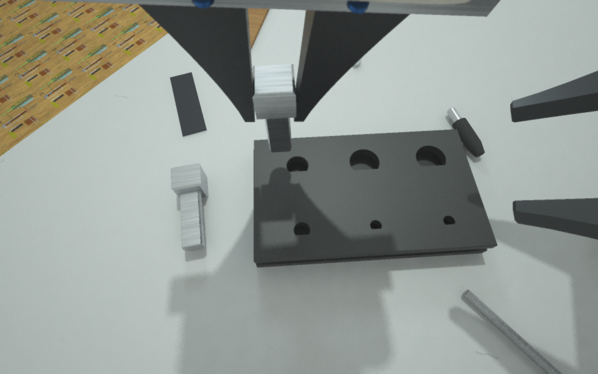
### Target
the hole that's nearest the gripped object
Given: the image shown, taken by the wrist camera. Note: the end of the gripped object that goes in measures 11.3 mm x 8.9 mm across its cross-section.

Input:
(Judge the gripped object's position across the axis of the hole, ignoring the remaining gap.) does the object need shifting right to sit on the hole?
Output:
yes
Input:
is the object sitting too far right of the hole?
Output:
no
